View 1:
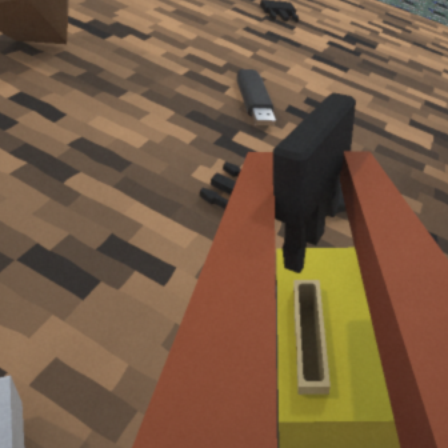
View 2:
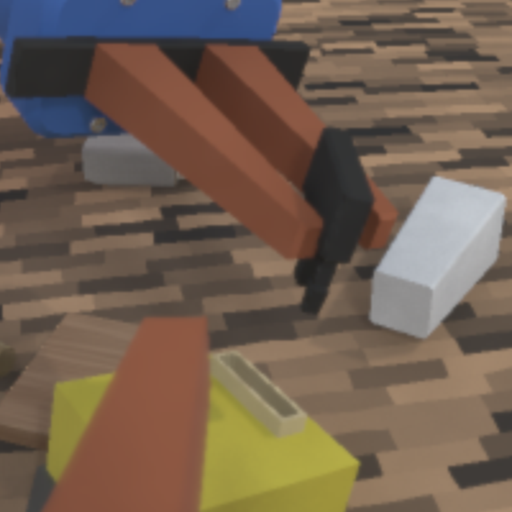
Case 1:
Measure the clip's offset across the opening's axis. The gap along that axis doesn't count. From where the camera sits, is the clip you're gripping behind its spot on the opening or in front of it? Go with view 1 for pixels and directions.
Behind
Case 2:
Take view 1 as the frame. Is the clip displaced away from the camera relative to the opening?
Yes
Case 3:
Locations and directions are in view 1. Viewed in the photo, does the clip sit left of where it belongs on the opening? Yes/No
Yes
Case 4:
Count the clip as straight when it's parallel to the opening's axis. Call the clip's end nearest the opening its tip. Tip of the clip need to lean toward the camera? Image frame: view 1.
No
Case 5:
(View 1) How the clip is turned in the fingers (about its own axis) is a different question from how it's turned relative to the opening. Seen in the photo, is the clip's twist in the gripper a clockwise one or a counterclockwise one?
It's a clockwise twist.
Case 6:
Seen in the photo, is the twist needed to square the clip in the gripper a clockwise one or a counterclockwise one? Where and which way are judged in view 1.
It's a counterclockwise twist.
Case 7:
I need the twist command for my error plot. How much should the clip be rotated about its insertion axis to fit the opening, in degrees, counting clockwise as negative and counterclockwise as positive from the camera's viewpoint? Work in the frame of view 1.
28°
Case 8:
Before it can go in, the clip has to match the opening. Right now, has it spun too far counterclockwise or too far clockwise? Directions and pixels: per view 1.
clockwise
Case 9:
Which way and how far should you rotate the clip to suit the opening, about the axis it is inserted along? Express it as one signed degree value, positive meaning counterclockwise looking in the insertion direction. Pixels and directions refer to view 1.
+28°
